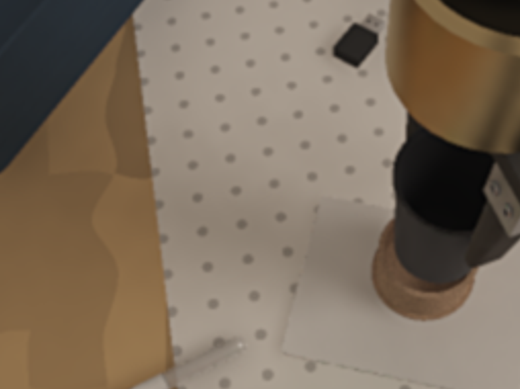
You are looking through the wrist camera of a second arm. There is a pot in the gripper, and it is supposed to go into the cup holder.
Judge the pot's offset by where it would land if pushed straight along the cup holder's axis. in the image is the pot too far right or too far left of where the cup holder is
too far right

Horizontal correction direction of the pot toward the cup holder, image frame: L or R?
L

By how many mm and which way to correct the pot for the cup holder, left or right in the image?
2.3 mm left

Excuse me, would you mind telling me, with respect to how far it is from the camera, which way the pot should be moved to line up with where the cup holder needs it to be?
Farther from the camera
